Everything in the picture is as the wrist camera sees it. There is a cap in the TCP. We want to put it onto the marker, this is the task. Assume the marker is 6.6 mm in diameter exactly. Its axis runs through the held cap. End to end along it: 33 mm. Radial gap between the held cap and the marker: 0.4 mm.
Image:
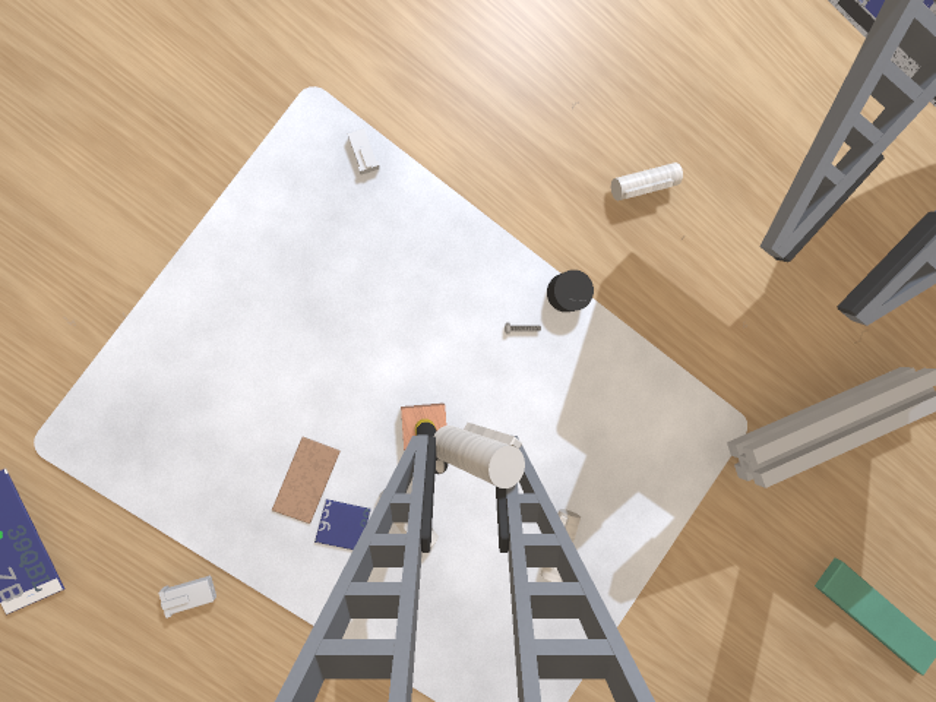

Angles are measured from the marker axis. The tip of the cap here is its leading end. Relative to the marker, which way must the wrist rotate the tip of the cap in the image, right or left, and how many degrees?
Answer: Right, 20.9 degrees

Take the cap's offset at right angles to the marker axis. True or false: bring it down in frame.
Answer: True

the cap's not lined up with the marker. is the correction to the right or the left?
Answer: to the left
